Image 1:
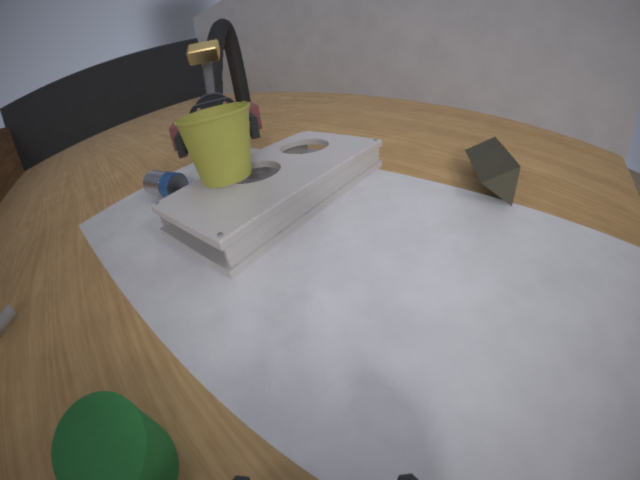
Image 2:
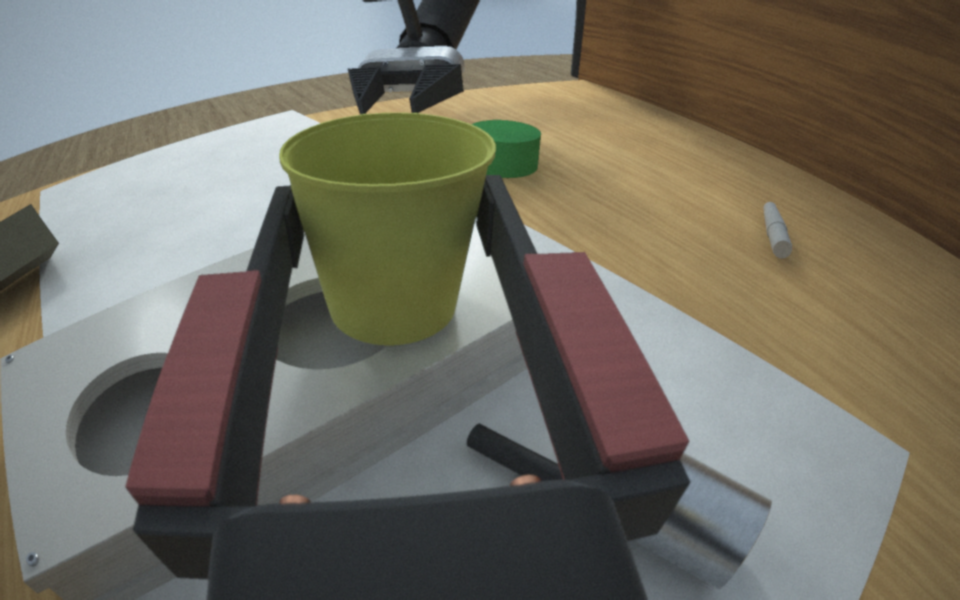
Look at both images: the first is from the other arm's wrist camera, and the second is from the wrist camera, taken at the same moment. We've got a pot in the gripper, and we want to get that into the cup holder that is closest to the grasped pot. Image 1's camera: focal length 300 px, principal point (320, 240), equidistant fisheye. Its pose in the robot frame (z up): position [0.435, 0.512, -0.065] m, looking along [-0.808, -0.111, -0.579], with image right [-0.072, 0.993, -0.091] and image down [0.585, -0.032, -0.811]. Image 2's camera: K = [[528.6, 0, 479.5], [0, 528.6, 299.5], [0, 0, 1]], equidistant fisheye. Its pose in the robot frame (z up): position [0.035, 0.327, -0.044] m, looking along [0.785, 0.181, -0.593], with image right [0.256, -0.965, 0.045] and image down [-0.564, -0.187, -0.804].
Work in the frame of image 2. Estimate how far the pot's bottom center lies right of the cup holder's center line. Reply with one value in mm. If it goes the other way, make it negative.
+25.1

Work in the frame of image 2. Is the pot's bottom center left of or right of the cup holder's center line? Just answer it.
Right

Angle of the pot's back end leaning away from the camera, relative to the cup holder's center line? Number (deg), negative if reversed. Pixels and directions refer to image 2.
0

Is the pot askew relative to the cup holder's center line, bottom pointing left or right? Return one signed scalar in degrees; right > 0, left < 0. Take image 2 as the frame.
-1

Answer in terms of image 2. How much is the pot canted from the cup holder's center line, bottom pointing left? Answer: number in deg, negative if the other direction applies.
+1
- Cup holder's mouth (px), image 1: (252, 171)
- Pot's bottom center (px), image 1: (227, 176)
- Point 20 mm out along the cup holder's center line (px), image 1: (248, 152)
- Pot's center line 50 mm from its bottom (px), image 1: (215, 126)
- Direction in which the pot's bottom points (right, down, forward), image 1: [0.10, 0.81, 0.58]
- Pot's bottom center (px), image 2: (392, 303)
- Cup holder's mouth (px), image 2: (328, 317)
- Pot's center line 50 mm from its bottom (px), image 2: (388, 183)
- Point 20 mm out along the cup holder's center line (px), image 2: (322, 273)
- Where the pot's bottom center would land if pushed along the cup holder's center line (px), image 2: (393, 308)
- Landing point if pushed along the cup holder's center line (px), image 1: (227, 178)

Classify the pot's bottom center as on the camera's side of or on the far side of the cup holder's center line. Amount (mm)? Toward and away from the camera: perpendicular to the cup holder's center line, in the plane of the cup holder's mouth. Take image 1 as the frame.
Camera's side, 3.7 mm
